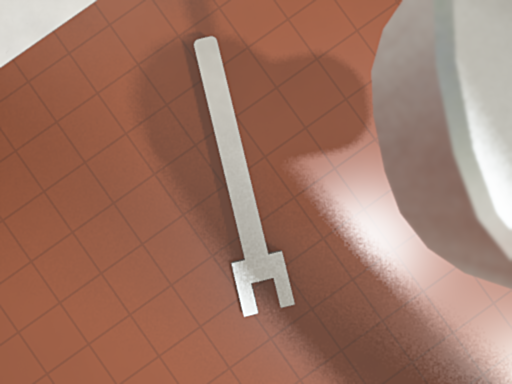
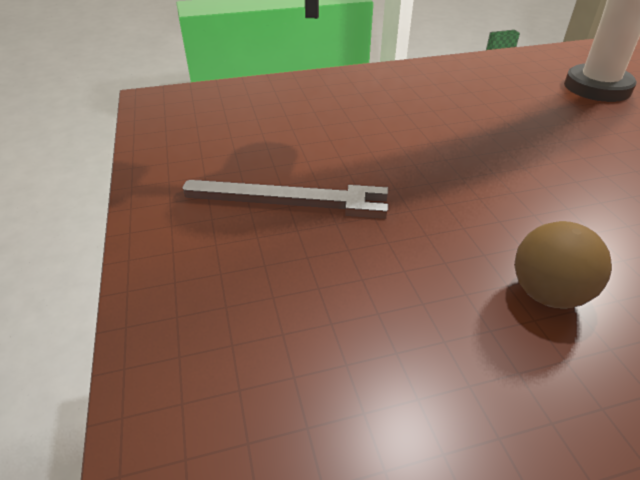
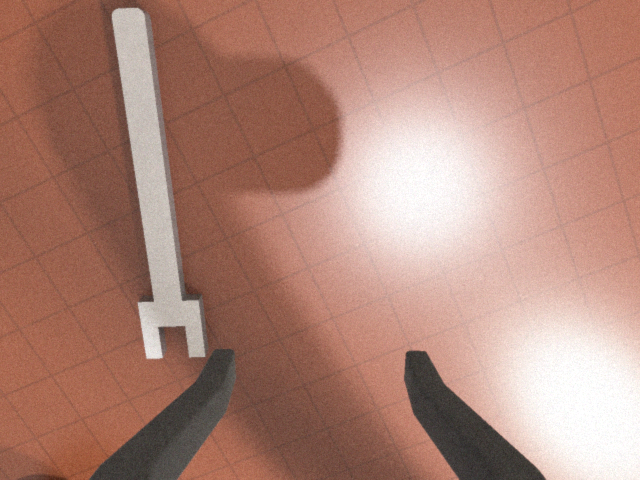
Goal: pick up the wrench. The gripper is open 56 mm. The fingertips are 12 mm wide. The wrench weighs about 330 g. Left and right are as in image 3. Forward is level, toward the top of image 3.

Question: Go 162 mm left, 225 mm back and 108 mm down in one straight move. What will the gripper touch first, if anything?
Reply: The ball
